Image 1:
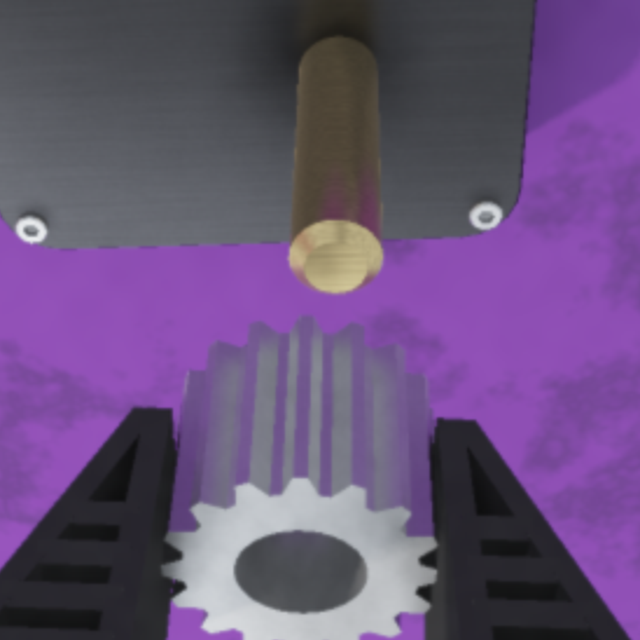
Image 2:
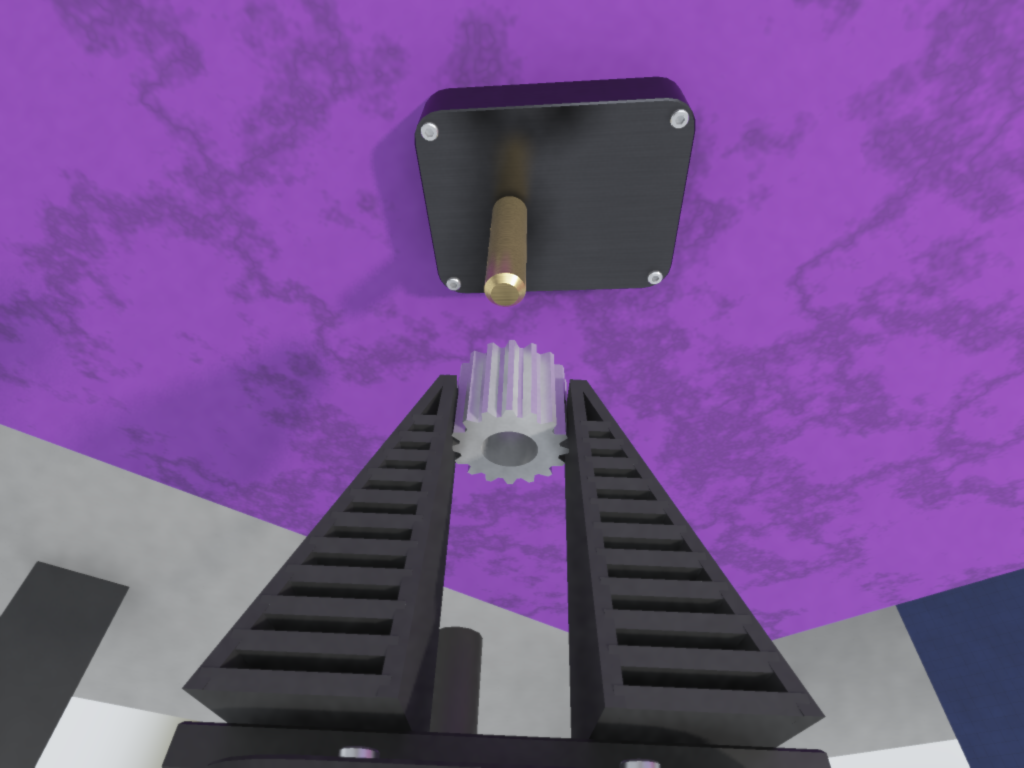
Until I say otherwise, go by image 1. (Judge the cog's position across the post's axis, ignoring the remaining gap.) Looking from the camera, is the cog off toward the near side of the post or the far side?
Near side
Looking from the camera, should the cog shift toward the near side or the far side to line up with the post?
Far side
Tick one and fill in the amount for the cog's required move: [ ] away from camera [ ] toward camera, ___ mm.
Away from camera, 4.2 mm
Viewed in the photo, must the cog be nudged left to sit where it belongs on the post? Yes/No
No
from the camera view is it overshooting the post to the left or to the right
to the left
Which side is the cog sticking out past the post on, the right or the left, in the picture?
left
